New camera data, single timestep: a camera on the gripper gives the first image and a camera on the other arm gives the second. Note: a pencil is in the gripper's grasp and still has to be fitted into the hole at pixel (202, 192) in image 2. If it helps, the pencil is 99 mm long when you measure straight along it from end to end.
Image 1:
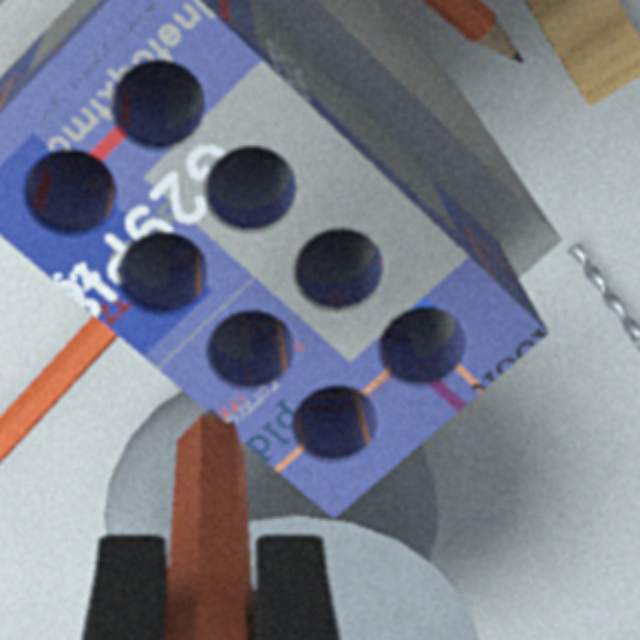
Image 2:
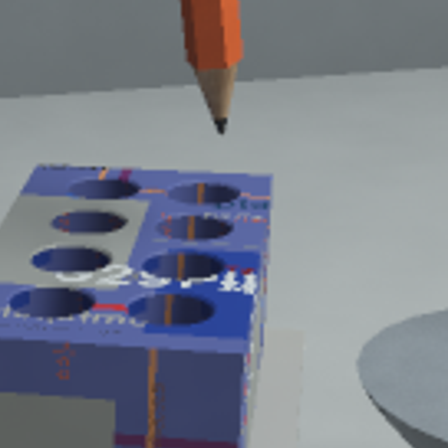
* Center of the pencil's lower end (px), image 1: (210, 412)
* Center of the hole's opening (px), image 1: (336, 424)
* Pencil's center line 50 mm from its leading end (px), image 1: (210, 571)
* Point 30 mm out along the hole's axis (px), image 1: (359, 535)
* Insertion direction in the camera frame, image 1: [-0.02, -0.34, 0.94]
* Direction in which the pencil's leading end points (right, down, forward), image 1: [0.00, -0.16, 0.99]
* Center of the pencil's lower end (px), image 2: (221, 133)
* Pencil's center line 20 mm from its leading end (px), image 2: (211, 23)
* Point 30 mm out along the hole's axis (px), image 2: (208, 37)
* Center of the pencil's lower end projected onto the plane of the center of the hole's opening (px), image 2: (217, 237)
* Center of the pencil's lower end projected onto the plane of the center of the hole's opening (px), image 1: (208, 350)
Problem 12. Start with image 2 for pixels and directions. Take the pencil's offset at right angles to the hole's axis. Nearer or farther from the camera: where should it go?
farther
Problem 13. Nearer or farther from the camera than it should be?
nearer
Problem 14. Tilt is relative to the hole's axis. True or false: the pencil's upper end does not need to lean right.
false
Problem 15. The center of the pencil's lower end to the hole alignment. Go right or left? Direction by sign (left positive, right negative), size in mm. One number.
+3.0
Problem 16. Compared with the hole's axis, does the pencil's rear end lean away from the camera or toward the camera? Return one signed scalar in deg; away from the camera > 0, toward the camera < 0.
-8
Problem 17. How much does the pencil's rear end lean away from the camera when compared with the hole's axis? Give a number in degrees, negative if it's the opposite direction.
-8
